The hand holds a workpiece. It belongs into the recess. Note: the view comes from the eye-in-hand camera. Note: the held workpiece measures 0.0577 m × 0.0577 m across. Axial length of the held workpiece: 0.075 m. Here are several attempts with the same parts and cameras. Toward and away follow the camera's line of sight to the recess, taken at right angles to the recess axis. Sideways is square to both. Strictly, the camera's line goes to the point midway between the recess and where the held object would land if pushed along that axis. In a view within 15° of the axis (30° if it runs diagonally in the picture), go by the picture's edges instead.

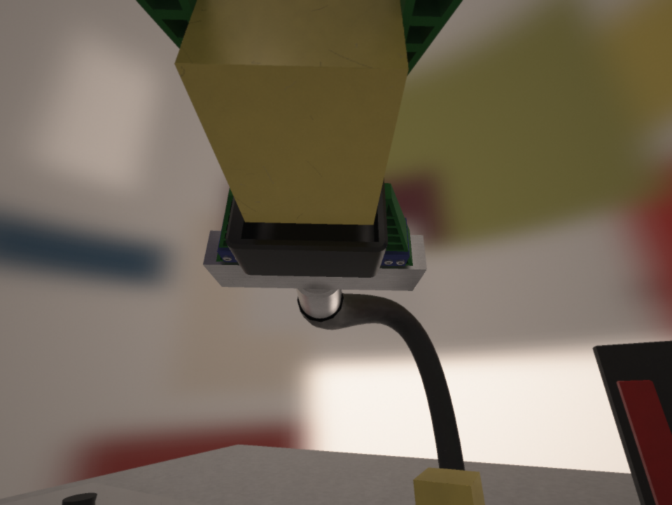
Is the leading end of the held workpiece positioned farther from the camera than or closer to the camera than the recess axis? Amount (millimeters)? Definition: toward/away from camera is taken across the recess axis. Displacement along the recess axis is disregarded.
0 mm
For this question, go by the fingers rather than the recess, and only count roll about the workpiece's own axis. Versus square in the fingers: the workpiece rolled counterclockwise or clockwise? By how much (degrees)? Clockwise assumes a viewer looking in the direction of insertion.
0 degrees
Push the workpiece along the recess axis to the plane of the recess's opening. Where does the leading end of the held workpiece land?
[313, 184]
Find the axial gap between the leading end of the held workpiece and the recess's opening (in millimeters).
9

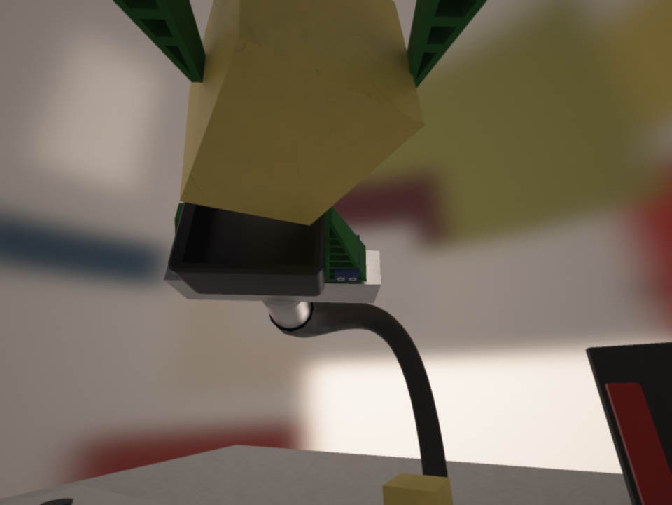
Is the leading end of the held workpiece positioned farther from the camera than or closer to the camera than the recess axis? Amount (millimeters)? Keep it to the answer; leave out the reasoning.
6 mm farther
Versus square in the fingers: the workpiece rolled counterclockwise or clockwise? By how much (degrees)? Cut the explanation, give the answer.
8 degrees counterclockwise
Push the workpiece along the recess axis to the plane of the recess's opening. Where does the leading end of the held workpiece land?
[262, 196]
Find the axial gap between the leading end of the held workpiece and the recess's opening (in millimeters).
29

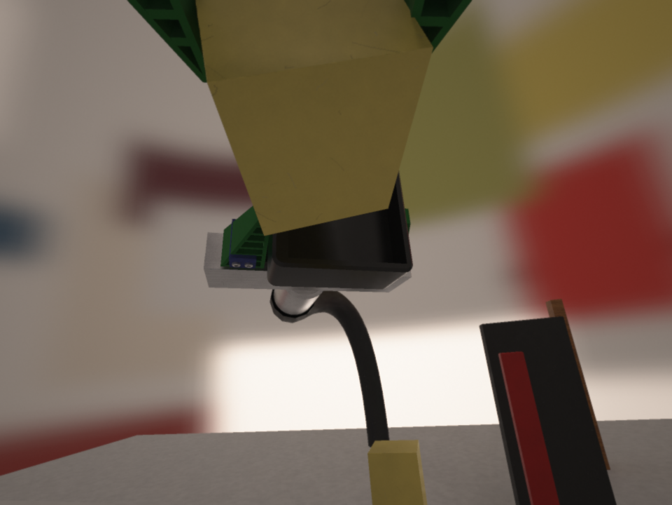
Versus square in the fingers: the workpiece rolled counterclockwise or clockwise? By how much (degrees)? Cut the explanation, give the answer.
16 degrees counterclockwise
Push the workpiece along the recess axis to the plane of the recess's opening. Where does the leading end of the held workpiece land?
[305, 195]
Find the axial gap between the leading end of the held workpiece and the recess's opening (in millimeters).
21
